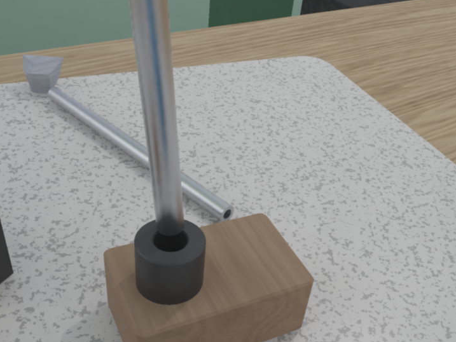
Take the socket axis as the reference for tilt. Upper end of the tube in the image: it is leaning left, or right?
left

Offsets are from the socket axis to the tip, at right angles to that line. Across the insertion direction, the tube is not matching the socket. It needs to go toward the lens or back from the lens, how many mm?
Toward the lens, 5 mm.

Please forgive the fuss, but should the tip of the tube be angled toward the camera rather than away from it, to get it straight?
Yes

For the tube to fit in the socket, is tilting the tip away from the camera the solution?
No

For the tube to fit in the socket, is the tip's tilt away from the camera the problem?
Yes
